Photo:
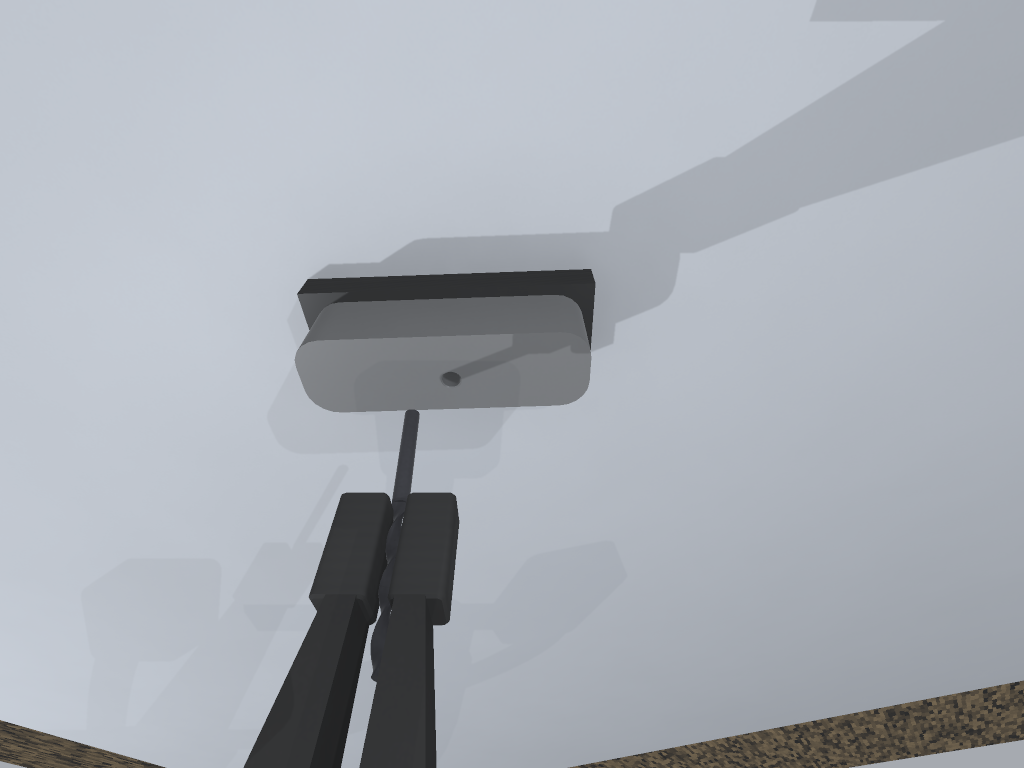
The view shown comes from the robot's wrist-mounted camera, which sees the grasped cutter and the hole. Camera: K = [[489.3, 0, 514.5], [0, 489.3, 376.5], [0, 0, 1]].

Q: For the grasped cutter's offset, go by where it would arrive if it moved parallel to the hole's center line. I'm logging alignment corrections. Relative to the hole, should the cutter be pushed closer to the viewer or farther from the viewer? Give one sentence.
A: It should be pushed closer to the viewer.
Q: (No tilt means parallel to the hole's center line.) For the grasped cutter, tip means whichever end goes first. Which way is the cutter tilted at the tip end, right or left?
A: Left
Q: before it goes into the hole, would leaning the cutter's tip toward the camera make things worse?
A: yes
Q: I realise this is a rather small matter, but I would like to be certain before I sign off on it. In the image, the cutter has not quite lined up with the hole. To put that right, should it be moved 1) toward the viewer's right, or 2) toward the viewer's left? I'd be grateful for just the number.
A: 1
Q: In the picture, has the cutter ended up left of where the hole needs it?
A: Yes
